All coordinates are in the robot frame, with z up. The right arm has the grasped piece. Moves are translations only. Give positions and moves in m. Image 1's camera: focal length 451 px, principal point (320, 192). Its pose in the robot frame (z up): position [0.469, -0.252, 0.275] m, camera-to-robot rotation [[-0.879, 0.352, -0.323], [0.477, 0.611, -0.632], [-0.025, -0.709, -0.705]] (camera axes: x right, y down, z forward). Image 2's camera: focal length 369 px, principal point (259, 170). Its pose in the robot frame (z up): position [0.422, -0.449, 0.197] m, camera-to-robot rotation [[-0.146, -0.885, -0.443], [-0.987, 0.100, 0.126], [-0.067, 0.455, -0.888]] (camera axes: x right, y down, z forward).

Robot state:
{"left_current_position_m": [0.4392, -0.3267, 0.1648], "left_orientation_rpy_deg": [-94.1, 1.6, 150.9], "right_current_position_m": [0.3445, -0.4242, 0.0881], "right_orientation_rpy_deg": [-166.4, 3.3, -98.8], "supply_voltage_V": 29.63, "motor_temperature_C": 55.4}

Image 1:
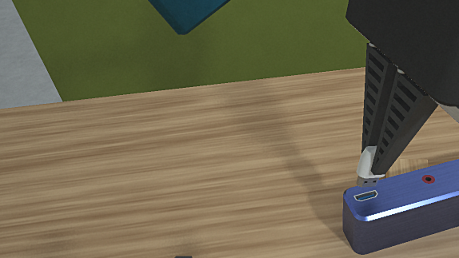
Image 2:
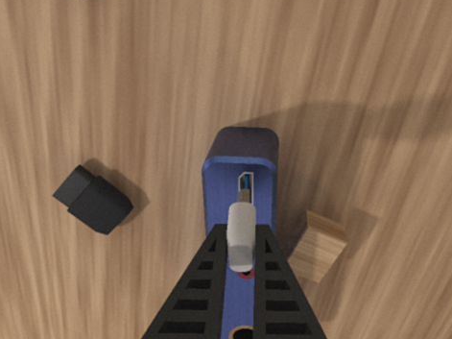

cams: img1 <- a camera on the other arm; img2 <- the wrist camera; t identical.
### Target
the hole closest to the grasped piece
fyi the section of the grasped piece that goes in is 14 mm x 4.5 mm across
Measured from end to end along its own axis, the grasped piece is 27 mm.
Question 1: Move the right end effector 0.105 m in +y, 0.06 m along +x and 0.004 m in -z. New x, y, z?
[0.4045, -0.3192, 0.0841]
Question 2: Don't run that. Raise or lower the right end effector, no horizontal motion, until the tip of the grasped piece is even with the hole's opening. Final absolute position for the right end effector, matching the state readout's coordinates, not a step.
[0.3445, -0.4242, 0.0782]
